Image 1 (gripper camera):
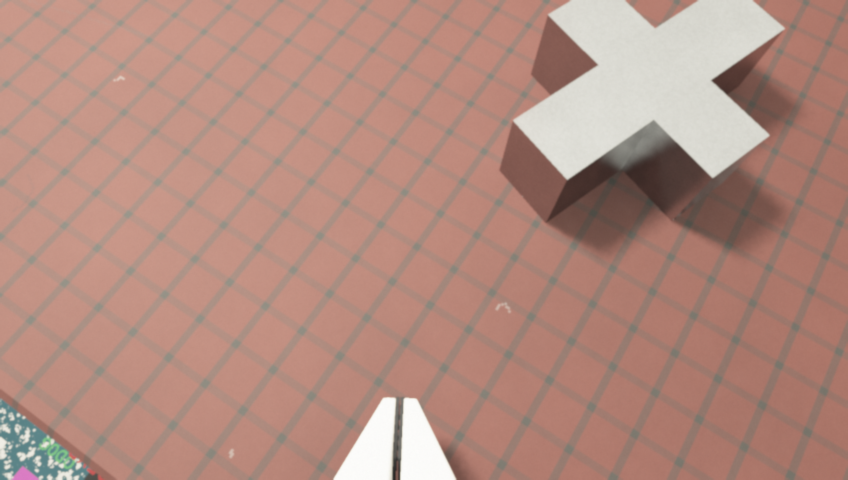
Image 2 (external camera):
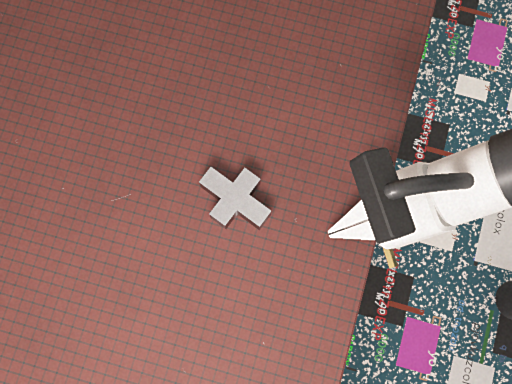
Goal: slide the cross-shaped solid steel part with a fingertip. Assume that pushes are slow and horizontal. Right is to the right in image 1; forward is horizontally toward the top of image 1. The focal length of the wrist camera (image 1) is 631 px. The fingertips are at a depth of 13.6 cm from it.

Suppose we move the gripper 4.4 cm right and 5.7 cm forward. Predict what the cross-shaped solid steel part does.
It slides along with almost no turn.

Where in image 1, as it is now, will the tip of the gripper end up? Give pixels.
[577, 176]

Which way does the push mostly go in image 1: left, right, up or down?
up

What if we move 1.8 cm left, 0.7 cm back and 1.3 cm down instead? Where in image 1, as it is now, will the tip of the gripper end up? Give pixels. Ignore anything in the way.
[324, 446]

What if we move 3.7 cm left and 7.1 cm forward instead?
[259, 125]

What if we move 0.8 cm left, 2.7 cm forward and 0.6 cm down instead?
[369, 293]
